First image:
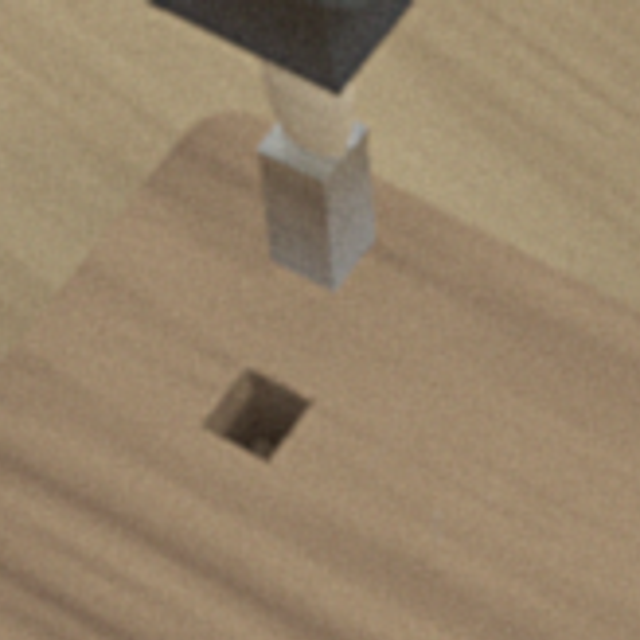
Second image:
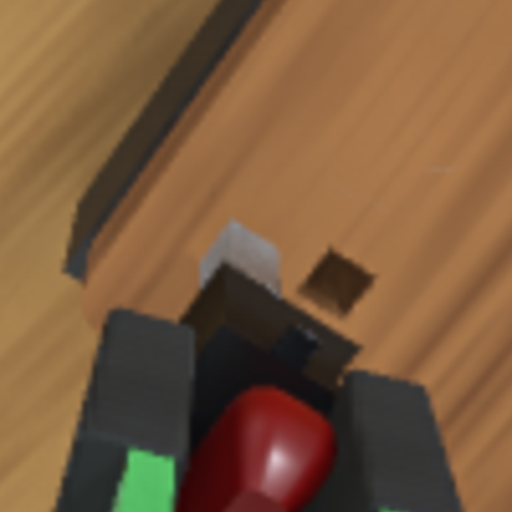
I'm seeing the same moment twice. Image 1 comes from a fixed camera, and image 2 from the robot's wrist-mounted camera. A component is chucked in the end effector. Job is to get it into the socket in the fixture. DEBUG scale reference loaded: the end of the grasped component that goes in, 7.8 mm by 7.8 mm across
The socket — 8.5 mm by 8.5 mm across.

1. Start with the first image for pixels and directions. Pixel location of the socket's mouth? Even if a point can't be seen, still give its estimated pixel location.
[256, 411]
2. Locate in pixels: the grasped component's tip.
[323, 252]
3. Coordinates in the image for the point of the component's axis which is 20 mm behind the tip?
[311, 124]
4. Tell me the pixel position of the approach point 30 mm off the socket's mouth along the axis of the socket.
[223, 239]
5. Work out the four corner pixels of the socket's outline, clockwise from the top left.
[245, 363], [313, 399], [267, 460], [199, 424]
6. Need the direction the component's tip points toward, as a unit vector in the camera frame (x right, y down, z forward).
[0.02, 0.42, 0.91]
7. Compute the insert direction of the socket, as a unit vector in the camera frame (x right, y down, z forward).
[0.04, 0.38, 0.92]
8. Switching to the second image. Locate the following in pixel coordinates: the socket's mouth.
[336, 285]
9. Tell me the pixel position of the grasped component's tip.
[238, 254]
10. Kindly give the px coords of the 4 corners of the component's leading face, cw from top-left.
[231, 217], [277, 247], [246, 289], [200, 261]
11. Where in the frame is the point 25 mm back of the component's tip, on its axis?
[239, 323]
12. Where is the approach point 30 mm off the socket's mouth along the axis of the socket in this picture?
[361, 377]
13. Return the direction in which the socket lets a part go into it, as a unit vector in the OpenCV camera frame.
[-0.04, -0.33, 0.94]
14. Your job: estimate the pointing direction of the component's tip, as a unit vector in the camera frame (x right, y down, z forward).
[0.00, -0.31, 0.95]
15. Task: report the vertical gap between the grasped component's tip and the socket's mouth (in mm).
6
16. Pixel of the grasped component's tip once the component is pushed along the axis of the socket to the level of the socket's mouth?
[237, 238]
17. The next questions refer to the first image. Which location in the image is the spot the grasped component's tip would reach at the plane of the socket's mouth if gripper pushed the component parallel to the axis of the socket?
[328, 287]
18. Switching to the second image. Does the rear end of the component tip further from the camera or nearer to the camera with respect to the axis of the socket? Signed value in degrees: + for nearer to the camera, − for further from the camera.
+2
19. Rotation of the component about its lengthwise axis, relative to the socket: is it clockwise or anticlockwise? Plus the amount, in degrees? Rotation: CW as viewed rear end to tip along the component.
1° anticlockwise
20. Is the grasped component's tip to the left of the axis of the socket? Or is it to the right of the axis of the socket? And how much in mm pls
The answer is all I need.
13 mm left
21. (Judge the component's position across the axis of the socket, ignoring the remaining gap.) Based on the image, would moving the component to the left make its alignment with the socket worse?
Yes
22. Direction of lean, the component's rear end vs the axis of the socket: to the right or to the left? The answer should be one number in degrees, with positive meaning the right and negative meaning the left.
-2
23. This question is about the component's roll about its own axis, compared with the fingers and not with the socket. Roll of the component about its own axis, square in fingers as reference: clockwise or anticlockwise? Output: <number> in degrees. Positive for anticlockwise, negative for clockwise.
-18
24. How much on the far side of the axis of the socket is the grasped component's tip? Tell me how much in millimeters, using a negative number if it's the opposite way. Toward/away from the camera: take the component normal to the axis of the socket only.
-10
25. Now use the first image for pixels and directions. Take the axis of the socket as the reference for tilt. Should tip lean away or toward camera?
away
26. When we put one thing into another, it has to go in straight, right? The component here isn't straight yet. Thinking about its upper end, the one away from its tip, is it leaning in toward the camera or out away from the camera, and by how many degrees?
Out away from the camera, 2 degrees.
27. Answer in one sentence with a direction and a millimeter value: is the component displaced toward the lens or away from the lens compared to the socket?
It is displaced 14 mm away from the lens.
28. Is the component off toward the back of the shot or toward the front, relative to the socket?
Toward the back
